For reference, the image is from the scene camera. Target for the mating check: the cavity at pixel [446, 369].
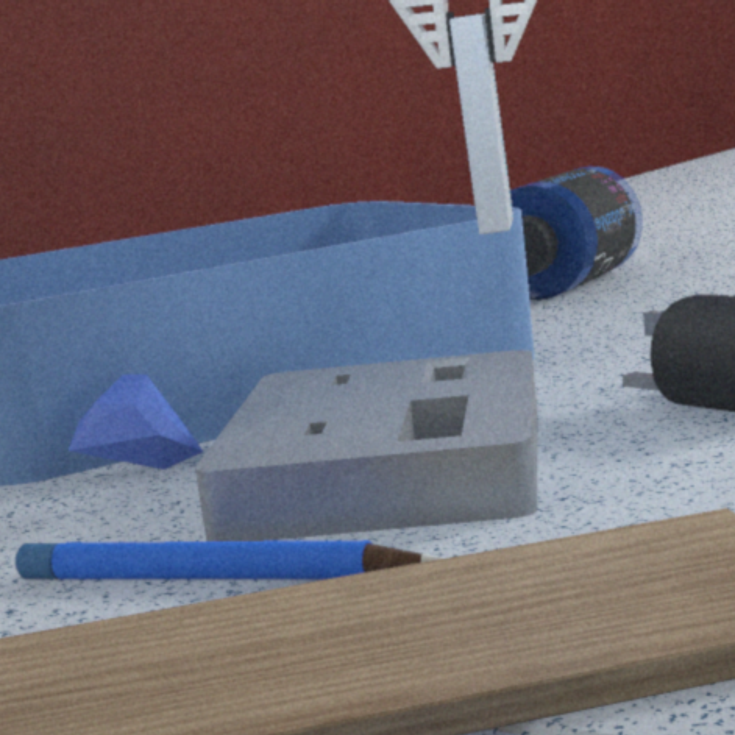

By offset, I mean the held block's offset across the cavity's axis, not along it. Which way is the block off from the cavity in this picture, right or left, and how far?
Right, 21 mm
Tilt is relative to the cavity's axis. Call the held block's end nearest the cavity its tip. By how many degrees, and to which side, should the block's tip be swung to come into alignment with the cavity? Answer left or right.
2 degrees, left
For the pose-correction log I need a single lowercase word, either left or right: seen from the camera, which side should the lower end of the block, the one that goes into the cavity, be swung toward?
left
